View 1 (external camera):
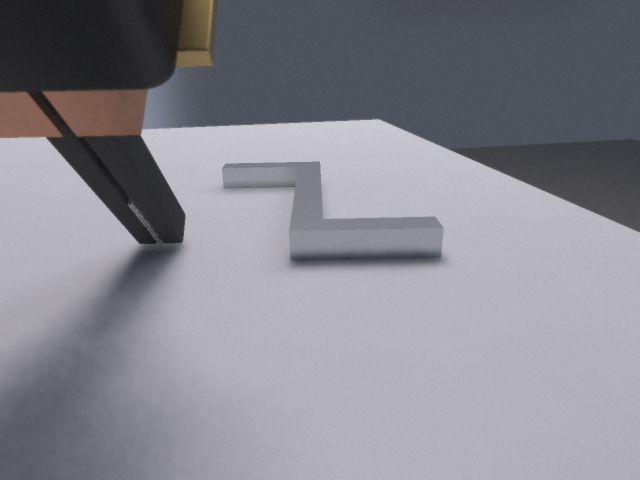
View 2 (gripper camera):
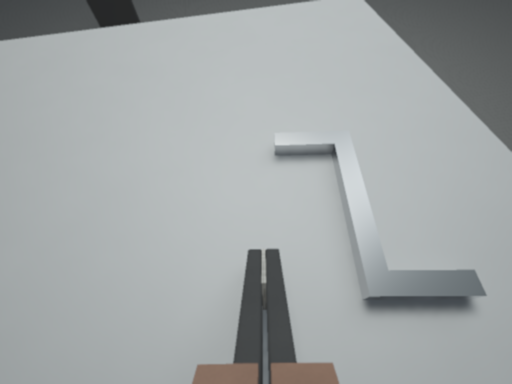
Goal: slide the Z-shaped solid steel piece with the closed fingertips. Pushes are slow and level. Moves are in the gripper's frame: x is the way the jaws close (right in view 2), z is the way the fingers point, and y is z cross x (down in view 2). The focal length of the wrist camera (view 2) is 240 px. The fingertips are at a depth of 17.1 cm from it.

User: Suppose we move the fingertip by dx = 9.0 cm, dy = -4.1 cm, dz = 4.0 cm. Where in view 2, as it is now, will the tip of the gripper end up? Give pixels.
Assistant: [370, 187]

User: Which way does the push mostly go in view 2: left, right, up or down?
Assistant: right

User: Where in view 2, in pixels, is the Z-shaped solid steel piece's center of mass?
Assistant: [354, 201]

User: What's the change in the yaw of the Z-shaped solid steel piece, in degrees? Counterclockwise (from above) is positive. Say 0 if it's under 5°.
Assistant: 0

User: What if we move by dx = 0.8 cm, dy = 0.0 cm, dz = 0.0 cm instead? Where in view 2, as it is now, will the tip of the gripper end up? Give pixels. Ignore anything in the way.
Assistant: [275, 258]

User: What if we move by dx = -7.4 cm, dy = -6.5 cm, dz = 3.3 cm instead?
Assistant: [167, 166]

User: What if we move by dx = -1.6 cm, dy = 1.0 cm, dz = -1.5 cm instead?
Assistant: [240, 284]
